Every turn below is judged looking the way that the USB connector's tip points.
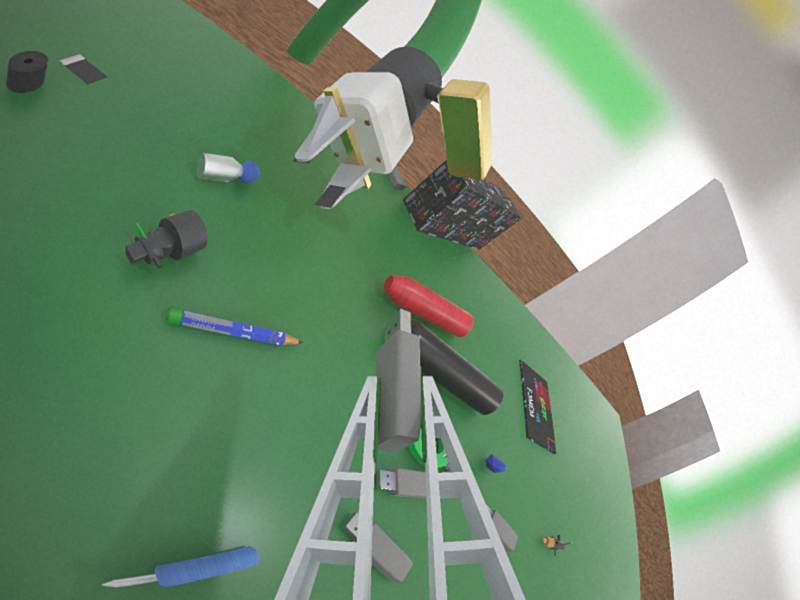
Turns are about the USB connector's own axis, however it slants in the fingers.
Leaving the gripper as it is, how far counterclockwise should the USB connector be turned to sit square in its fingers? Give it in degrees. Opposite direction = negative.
30
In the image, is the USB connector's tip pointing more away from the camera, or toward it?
away
